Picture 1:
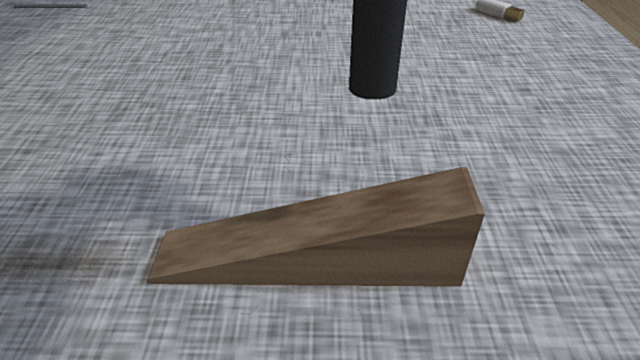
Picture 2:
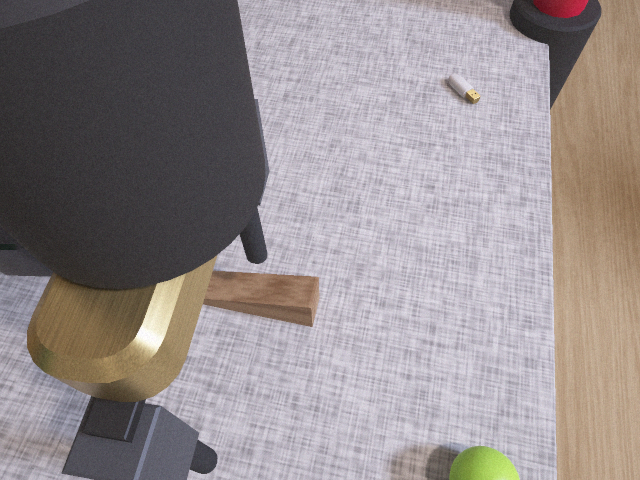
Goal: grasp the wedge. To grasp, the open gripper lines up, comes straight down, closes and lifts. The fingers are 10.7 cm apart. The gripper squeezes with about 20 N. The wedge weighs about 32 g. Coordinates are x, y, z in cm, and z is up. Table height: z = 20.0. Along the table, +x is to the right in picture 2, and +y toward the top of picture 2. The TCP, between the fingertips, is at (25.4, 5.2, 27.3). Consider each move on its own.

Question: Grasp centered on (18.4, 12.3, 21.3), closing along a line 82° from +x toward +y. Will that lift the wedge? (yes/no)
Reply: no

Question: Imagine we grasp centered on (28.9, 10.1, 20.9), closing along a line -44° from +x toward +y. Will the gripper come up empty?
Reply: Yes

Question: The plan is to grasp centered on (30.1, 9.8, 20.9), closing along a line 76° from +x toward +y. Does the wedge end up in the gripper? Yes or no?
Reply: No

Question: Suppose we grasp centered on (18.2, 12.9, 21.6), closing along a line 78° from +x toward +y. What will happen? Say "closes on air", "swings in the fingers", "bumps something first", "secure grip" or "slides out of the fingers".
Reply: closes on air

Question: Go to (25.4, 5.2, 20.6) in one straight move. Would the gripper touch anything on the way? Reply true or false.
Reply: true

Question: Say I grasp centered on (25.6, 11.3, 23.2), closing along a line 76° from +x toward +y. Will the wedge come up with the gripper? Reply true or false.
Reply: false

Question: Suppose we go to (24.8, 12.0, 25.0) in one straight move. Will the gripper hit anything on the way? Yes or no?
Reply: No
